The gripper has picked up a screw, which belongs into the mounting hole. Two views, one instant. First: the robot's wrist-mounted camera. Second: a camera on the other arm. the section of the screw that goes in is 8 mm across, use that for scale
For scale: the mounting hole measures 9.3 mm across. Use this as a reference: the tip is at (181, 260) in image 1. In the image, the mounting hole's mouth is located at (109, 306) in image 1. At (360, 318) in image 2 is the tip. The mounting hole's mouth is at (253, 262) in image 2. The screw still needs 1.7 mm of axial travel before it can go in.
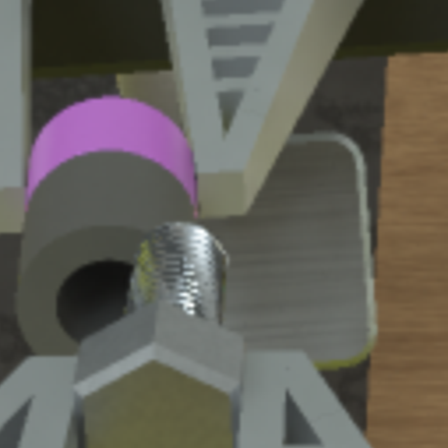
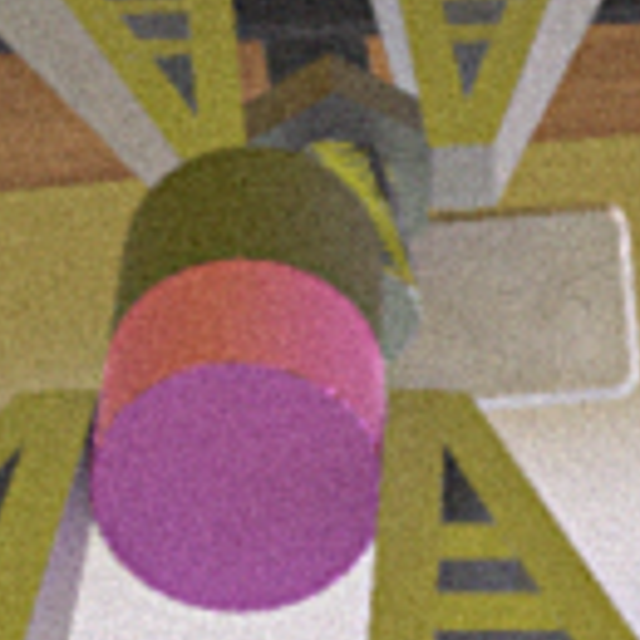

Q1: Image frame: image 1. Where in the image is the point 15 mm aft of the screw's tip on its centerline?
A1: (170, 347)

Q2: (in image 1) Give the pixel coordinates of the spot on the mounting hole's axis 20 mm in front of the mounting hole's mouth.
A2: (106, 430)

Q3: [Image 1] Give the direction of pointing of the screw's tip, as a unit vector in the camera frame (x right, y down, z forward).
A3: [-0.04, -0.49, 0.87]

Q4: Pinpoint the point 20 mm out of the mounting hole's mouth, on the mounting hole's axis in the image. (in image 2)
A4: (262, 127)

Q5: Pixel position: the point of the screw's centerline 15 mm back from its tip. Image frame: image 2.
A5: (343, 218)

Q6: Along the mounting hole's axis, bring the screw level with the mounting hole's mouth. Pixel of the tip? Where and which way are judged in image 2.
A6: (361, 331)

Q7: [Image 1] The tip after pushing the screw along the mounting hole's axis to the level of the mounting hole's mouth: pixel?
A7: (181, 251)

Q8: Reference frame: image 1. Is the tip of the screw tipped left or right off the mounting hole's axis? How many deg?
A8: Right, 4.5°

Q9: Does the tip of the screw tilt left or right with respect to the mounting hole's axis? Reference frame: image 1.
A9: Right

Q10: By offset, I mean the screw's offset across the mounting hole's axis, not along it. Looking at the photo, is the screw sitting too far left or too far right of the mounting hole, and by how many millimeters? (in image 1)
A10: Too far right, 6.2 mm

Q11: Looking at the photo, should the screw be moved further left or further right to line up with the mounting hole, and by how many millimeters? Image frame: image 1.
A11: Further left, 6.2 mm

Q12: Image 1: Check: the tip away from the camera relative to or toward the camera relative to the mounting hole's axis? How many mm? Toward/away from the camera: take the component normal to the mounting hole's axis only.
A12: Toward, 5.5 mm

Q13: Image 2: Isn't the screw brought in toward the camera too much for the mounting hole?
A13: No

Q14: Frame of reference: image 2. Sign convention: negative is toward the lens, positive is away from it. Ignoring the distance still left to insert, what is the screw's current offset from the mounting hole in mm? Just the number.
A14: 4.7
